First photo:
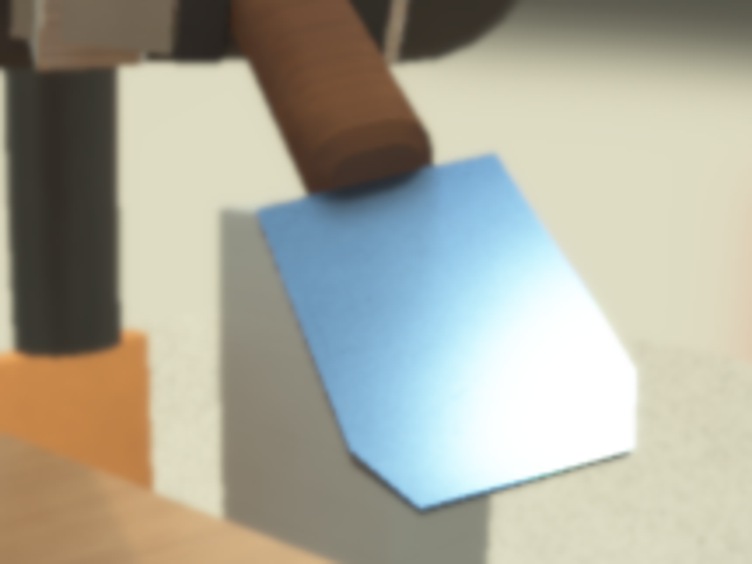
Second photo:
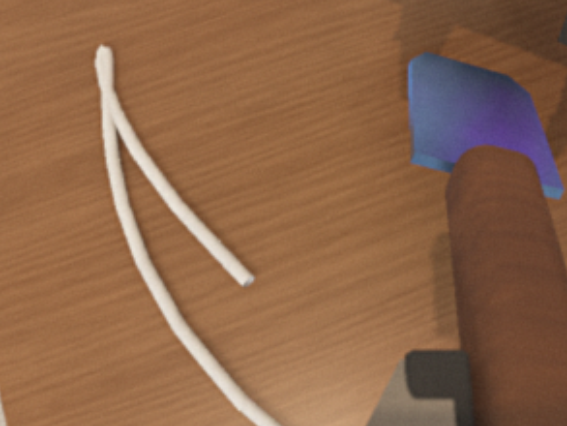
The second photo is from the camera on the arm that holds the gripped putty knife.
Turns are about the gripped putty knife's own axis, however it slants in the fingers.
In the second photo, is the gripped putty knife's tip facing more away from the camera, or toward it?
away
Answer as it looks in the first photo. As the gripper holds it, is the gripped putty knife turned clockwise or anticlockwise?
anticlockwise
